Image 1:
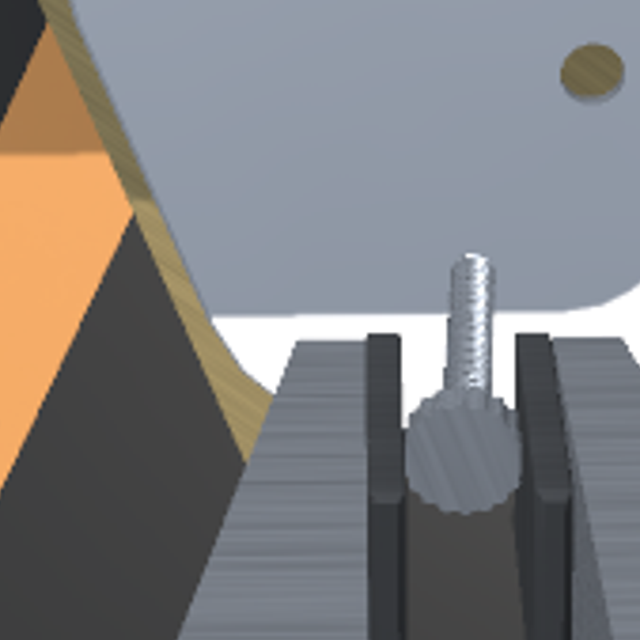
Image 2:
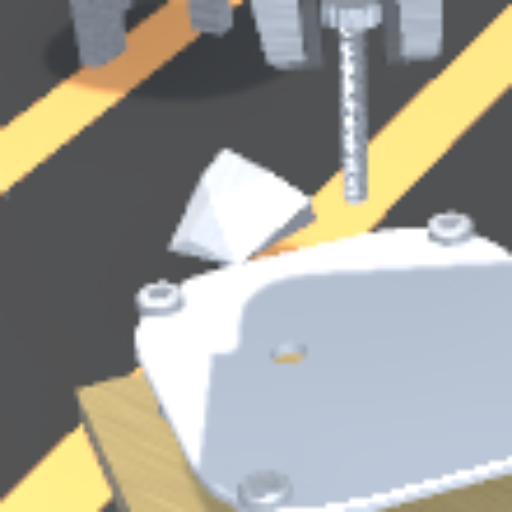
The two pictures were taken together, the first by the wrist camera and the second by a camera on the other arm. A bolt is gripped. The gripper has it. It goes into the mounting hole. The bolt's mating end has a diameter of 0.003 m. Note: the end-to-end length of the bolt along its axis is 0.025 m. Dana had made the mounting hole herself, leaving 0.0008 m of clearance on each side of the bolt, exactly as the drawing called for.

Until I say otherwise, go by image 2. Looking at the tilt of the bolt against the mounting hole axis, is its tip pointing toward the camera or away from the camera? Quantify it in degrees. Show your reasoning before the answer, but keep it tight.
If it were straight, the bolt would be seen about 61° from end-on
It's seen about 63° from end-on
Its back end leans 63 - 61 = 2° away from the camera, so its tip points toward the camera
=> Toward, 2°

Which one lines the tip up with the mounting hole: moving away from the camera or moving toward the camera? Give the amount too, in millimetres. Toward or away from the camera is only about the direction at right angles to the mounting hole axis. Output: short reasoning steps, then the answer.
Image 2: tip at [355, 199], mounting hole at [288, 353]
Image 1: tip at [473, 271], mounting hole at [592, 74]
Let g be the gap along the axis, d the offset away from image 2's camera, and s the offset to the right in image 2
s ≈ 9.8 mm
In image 2 it looks 16.9 mm out along the axis: 0.84 g + 0.54 d - 0.01 s = 16.9
In image 1 it looks 10.7 mm out along the axis: 0.35 g + 0.93 d - 0.14 s = 10.7
Solving: g = 15.7 mm, d = 7.1 mm
=> Toward, 7.1 mm
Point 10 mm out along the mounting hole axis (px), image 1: [605, 125]
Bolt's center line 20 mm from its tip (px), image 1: [465, 419]
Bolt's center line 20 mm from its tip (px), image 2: [351, 38]
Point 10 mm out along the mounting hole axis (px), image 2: [279, 280]
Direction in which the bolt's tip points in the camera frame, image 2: [-0.01, 0.83, 0.56]
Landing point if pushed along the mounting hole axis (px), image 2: [367, 312]
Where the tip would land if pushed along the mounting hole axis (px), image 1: [464, 183]

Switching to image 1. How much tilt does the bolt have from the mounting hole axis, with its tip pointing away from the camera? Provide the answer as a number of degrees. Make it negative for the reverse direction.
-1

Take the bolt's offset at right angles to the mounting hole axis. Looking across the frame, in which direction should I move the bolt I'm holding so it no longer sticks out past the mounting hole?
To the right.

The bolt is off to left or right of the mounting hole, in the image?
Left
